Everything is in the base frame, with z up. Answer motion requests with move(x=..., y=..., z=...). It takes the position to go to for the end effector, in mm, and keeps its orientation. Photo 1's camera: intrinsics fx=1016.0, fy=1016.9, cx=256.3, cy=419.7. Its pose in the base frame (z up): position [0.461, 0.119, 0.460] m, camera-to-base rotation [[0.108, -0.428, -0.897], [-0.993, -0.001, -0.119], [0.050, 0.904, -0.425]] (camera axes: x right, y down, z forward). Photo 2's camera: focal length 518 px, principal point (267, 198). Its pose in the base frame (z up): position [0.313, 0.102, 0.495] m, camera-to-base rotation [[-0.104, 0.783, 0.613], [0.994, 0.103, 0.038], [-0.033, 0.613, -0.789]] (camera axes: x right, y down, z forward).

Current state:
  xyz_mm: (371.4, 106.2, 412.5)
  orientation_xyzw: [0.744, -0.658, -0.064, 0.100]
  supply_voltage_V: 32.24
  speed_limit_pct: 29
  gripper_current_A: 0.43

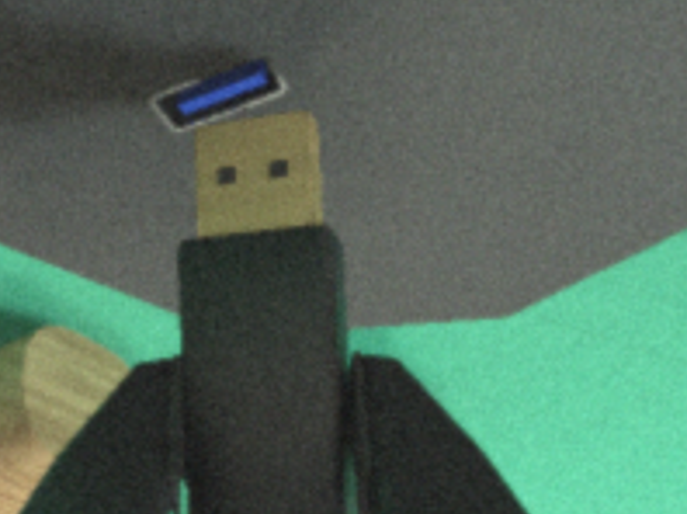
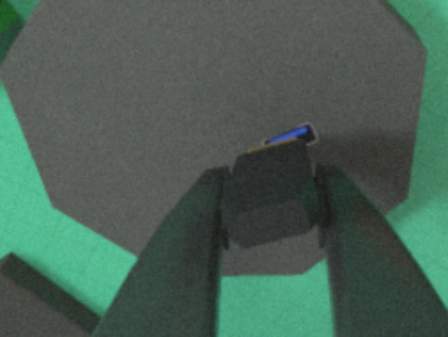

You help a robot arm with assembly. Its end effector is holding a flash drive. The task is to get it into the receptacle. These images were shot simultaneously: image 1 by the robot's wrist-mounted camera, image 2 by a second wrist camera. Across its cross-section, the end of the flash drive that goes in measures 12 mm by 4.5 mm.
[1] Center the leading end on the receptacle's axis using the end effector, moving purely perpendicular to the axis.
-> move(x=370.7, y=109.9, z=412.5)
